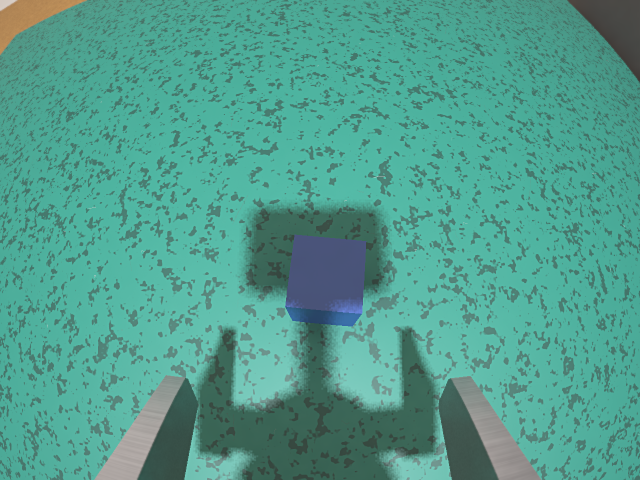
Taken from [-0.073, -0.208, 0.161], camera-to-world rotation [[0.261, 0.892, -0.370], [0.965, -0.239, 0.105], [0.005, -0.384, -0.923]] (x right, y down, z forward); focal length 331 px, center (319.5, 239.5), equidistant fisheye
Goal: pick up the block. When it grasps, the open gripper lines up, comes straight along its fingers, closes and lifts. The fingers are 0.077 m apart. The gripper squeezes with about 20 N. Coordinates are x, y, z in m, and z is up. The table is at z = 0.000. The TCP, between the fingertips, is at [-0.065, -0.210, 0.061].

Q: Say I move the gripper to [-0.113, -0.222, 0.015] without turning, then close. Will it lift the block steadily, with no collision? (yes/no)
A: no
